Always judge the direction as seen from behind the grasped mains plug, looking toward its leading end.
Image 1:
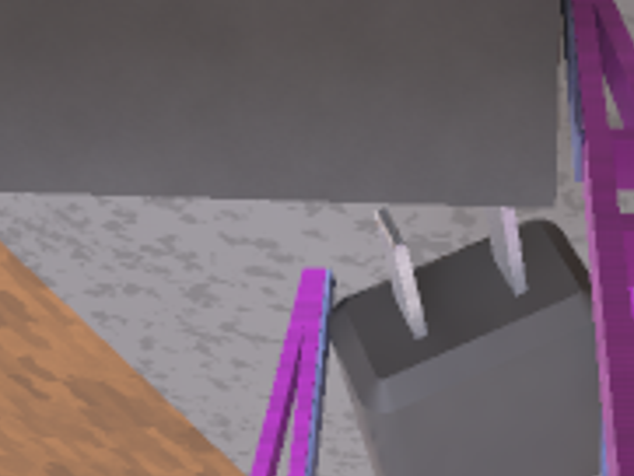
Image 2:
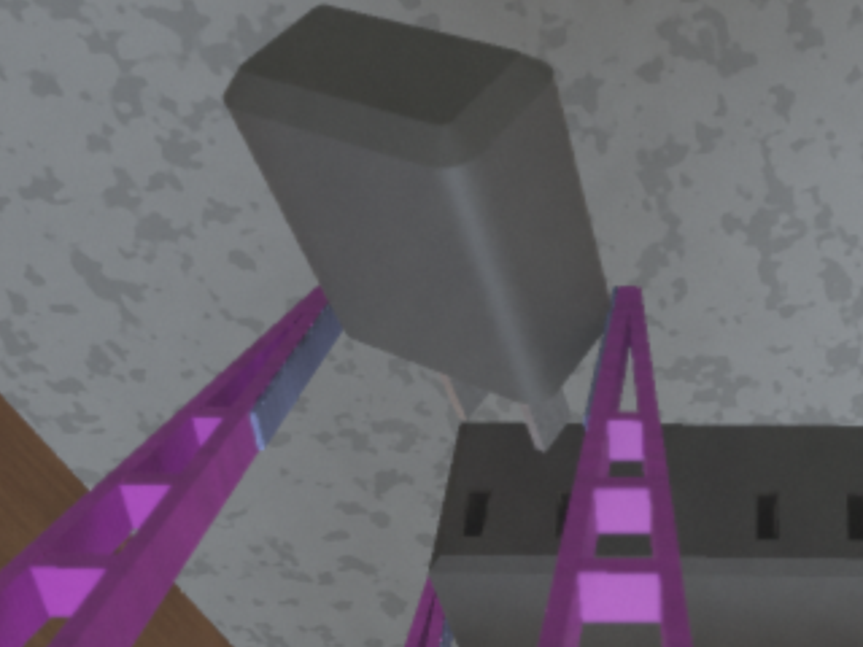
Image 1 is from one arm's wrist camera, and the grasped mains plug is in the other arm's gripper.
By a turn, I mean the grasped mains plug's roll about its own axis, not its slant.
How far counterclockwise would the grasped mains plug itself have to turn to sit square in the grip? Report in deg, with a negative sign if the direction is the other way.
+27

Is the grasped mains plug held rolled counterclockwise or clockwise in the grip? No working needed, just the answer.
clockwise
